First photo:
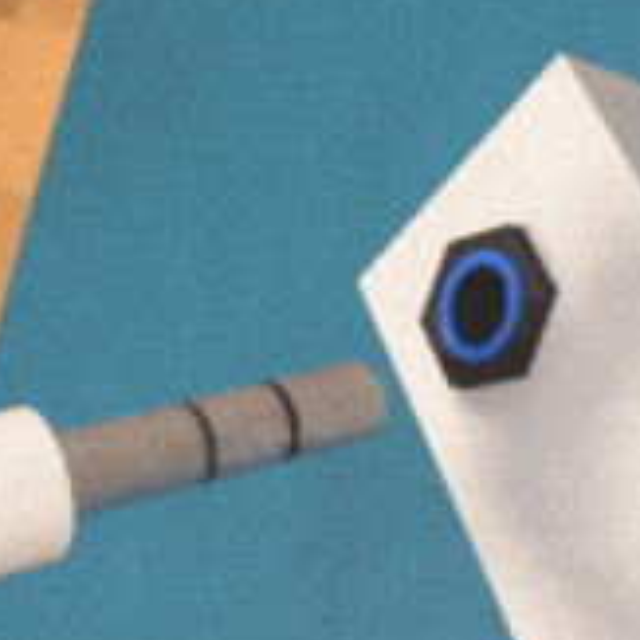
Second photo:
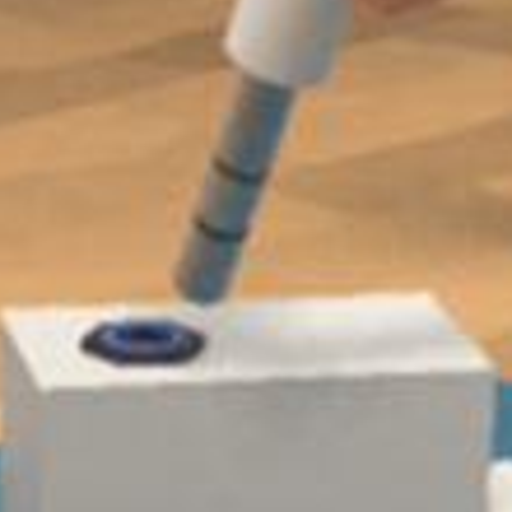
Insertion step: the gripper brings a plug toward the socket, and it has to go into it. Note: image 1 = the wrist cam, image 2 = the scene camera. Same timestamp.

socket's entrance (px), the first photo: (478, 305)
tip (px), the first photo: (370, 396)
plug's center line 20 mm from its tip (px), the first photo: (156, 452)
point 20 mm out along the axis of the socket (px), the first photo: (291, 256)
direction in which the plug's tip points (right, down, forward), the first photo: [0.85, -0.14, 0.51]
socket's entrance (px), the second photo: (143, 335)
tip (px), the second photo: (197, 294)
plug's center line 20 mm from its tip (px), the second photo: (250, 138)
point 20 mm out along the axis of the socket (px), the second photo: (144, 159)
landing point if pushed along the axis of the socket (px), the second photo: (196, 357)
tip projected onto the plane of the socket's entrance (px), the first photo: (434, 410)
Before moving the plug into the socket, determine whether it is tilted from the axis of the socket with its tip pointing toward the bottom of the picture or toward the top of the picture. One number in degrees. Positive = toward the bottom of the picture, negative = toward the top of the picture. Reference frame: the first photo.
-21.8
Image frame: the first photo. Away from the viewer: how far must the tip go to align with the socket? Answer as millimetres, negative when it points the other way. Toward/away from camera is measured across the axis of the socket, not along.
-2.5
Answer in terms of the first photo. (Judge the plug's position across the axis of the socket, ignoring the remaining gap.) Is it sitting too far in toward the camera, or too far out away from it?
Too far out away from it
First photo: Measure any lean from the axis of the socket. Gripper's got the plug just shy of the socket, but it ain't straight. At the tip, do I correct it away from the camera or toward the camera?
Away
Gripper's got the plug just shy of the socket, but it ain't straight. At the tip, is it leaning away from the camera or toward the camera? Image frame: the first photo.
Toward
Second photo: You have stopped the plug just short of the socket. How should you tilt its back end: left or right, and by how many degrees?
Left, 15.4°
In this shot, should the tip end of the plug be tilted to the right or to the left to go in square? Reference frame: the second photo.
It should be tilted to the right.
